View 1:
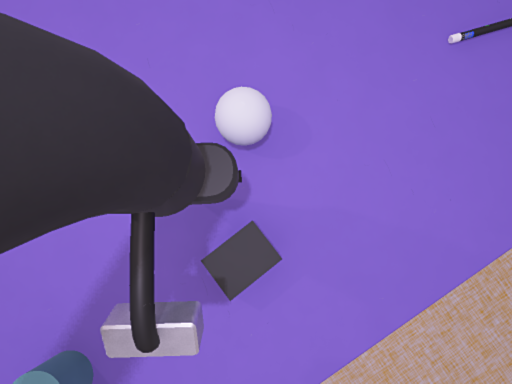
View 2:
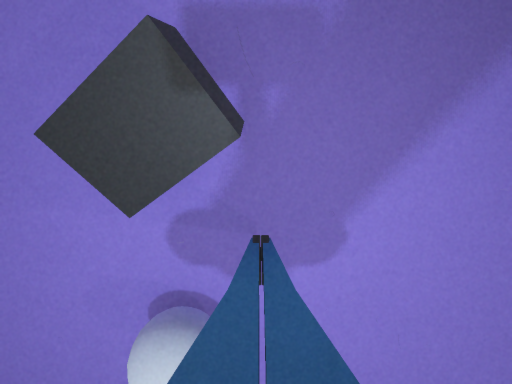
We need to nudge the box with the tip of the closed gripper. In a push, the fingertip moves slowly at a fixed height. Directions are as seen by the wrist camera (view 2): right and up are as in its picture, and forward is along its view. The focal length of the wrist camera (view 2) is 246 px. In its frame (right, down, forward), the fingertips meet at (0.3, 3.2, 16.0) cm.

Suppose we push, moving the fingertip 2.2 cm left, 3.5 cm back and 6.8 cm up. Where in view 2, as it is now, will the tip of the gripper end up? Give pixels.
(218, 120)

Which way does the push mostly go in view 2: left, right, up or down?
up

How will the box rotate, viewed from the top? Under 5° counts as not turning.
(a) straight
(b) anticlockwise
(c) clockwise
b
